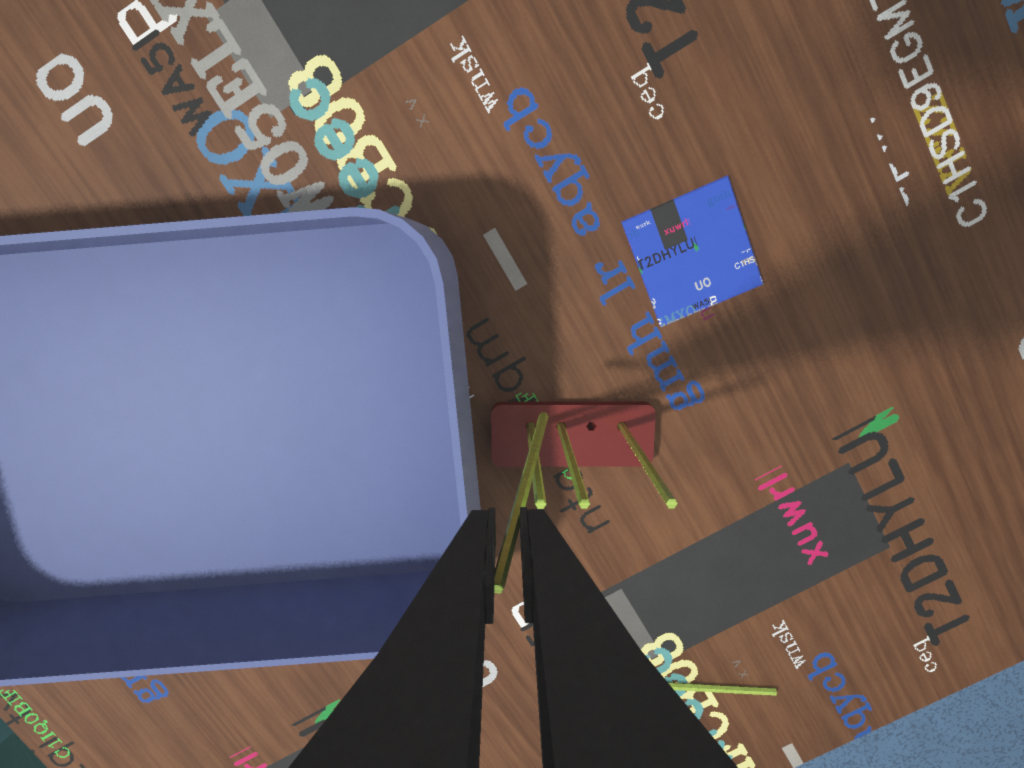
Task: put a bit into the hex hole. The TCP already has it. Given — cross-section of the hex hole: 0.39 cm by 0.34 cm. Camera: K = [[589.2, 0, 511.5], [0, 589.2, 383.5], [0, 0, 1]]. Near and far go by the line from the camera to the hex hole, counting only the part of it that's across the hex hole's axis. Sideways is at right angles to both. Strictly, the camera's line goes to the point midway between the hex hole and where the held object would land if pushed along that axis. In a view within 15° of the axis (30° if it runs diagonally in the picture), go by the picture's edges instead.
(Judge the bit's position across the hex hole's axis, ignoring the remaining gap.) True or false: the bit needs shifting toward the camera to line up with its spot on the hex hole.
False

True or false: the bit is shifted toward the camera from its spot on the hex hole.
True

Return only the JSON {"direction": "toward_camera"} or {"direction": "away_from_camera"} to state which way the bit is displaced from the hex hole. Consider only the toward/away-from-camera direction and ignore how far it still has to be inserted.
{"direction": "toward_camera"}

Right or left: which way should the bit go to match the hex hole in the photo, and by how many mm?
Right, 15.1 mm

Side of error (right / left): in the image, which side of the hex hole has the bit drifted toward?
Left

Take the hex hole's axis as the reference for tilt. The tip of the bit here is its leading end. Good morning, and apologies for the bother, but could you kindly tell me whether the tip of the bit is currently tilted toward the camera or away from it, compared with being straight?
Toward

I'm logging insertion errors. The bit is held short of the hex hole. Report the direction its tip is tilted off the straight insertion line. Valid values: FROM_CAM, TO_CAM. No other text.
TO_CAM

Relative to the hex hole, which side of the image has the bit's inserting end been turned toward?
Right

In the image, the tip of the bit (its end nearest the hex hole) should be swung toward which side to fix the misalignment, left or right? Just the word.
left
